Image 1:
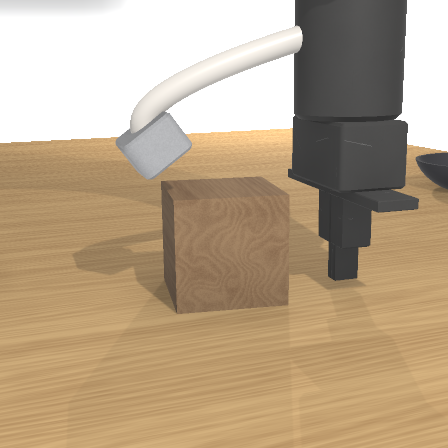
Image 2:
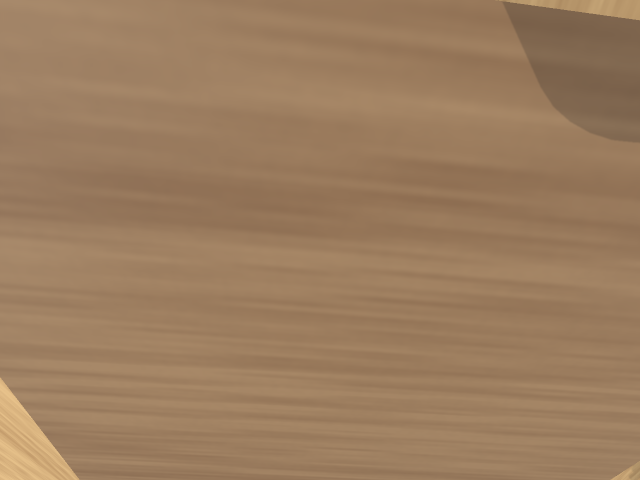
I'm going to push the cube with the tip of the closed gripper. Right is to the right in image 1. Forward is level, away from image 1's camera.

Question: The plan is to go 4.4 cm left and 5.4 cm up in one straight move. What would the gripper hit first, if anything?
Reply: The cube
